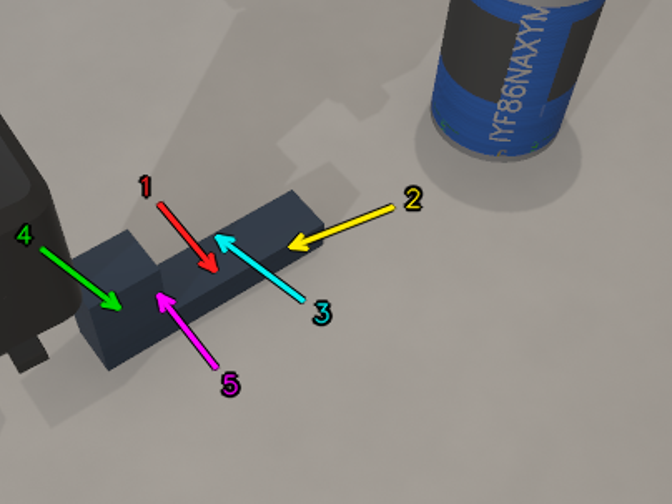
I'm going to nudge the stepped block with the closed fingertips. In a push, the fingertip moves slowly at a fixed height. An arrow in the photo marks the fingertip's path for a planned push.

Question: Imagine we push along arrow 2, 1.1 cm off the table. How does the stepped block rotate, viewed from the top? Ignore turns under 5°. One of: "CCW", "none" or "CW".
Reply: none
